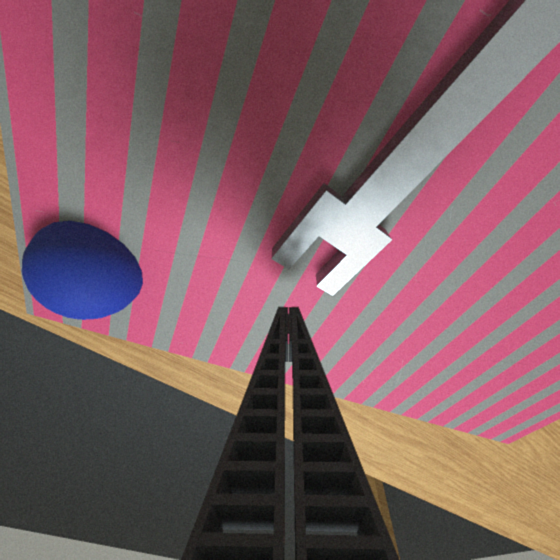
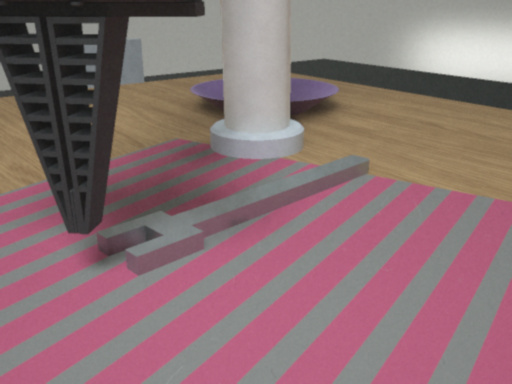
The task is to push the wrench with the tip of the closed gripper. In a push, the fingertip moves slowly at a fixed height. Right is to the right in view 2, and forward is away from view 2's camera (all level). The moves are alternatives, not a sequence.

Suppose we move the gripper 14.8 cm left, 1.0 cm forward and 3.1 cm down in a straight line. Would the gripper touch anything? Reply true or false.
true

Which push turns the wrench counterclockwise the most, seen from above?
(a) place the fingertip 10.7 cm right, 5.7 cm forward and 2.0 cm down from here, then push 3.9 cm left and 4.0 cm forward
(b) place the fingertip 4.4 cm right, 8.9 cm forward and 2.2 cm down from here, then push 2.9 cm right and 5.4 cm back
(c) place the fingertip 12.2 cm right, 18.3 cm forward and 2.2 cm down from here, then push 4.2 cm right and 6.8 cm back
(b)

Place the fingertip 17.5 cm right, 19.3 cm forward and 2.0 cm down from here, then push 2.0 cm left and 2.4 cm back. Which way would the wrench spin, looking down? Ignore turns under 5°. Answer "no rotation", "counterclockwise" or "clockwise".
no rotation
